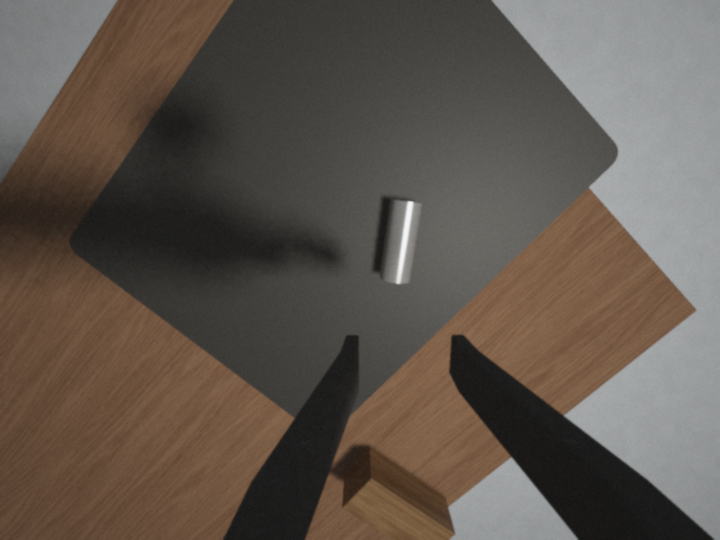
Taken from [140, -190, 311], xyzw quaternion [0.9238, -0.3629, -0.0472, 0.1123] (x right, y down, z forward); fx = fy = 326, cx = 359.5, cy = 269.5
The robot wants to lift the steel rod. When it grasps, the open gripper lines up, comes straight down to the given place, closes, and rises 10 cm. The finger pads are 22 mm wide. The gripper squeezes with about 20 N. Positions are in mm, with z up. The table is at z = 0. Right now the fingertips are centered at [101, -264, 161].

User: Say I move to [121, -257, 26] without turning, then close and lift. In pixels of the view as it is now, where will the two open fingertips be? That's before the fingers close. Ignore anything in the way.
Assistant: [371, 261] and [423, 261]

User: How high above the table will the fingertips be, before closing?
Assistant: 26 mm

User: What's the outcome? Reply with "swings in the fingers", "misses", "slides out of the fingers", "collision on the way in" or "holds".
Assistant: slides out of the fingers

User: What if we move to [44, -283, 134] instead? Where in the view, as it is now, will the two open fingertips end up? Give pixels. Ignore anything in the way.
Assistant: [313, 409] and [387, 408]

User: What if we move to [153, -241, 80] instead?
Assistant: [391, 230] and [457, 230]

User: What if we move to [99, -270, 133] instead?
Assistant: [364, 339] and [442, 339]

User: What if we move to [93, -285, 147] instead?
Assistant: [375, 375] and [457, 375]

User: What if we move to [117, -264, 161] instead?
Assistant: [383, 334] and [476, 333]

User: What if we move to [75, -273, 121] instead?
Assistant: [340, 358] and [412, 357]

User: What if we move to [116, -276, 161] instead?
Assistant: [397, 352] and [488, 351]

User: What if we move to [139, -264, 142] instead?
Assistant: [410, 293] and [495, 293]
